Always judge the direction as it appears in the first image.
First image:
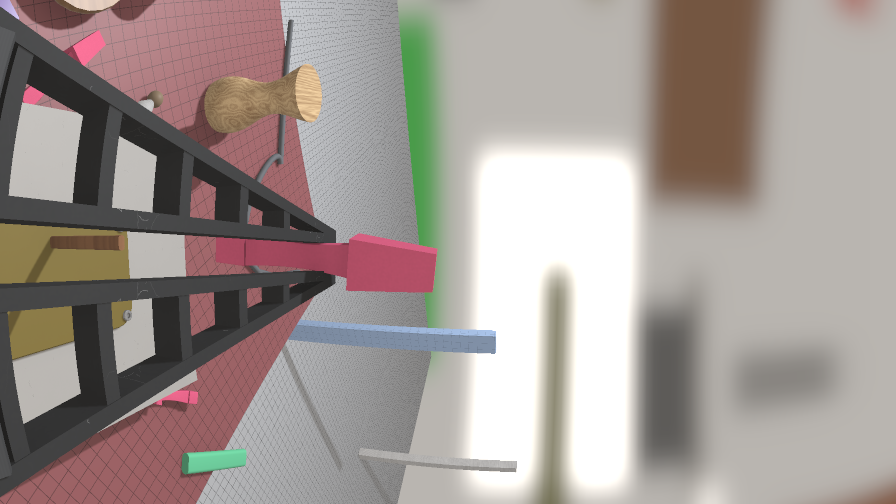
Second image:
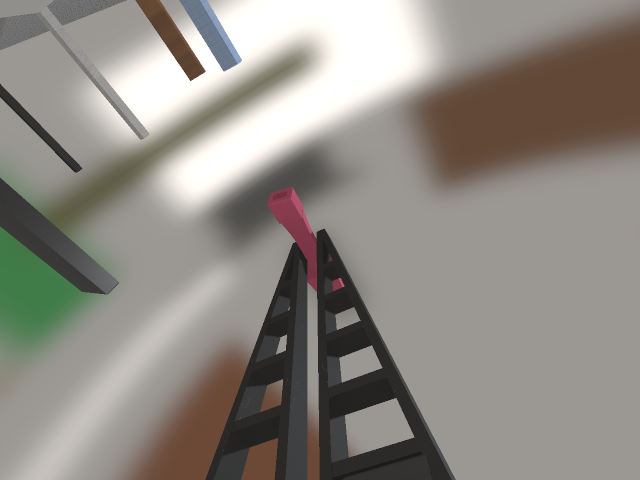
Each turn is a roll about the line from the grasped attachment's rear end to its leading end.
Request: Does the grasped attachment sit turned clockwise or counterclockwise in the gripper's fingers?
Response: Counterclockwise
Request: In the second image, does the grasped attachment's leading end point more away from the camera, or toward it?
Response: Toward
